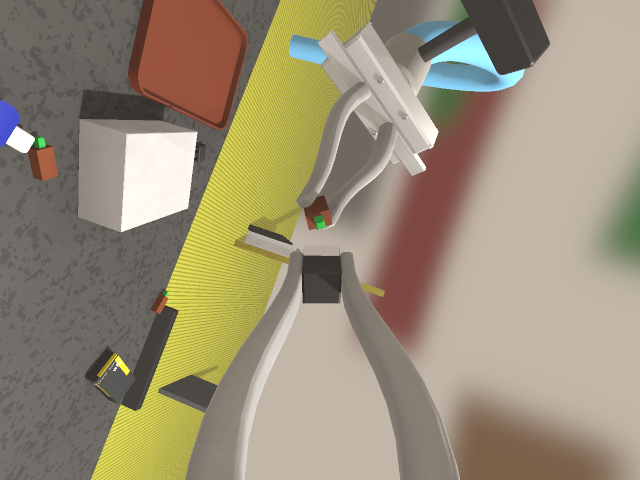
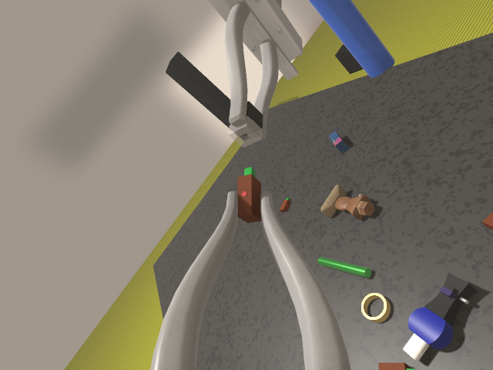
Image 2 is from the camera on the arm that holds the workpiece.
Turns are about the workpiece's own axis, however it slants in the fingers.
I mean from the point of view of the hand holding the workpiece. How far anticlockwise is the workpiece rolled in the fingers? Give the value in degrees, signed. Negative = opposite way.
26
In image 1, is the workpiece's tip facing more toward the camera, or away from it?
toward
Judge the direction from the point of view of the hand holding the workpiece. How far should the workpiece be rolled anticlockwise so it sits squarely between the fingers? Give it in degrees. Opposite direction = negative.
-26
